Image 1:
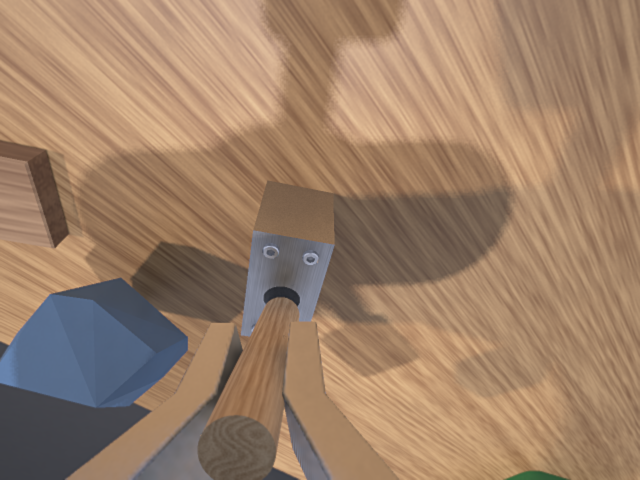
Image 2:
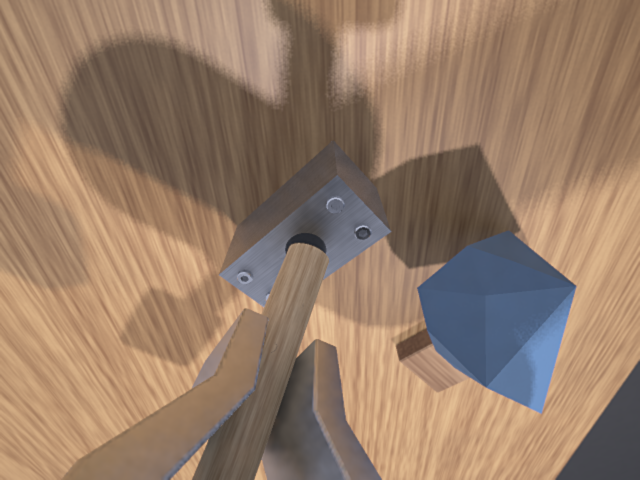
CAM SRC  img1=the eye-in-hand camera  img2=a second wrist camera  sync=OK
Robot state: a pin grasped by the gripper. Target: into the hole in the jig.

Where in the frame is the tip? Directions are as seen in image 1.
(281, 315)
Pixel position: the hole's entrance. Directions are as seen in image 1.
(281, 299)
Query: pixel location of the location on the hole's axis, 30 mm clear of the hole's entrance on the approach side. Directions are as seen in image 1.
(269, 392)
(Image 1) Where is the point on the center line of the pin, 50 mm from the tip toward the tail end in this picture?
(246, 422)
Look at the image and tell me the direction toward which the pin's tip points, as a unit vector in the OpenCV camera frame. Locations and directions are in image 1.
[0.00, -0.13, 0.99]
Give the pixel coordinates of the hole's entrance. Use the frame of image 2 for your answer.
(305, 250)
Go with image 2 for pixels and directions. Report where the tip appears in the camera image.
(308, 255)
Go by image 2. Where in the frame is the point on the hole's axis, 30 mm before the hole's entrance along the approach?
(301, 334)
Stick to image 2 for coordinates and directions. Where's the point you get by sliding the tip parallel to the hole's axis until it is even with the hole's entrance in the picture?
(309, 245)
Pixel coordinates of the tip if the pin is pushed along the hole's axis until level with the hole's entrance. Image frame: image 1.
(282, 303)
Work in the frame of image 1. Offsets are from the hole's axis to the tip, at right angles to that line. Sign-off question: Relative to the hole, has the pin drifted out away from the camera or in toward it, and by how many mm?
Out away from the camera, 1.8 mm
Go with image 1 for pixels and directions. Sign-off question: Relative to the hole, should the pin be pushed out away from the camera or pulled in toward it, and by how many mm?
In toward the camera, 1.8 mm
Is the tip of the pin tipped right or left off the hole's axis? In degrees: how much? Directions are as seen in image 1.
Right, 4 degrees
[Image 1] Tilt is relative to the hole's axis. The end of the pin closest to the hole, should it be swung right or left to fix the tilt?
It should be swung left.
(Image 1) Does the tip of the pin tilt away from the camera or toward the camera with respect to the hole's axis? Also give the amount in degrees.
Away, 30 degrees
